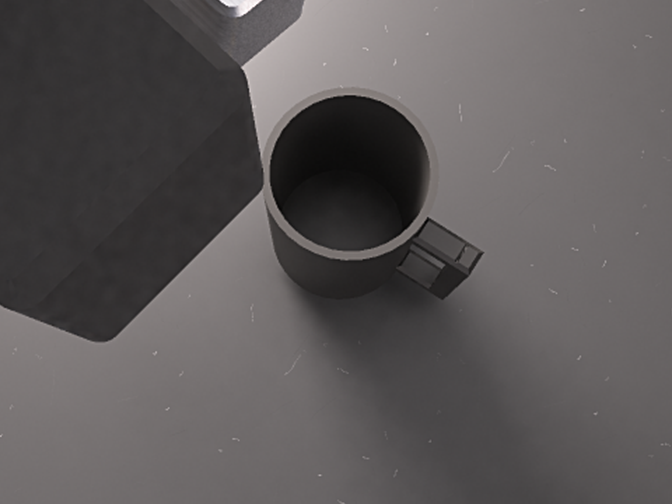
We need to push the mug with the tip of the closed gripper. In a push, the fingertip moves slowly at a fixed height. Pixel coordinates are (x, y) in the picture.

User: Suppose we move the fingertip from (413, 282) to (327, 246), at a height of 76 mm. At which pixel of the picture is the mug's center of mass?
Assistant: (355, 216)

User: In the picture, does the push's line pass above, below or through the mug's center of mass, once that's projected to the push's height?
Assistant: Below it

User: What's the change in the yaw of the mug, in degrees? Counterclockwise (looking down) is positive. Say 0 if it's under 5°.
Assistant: -32
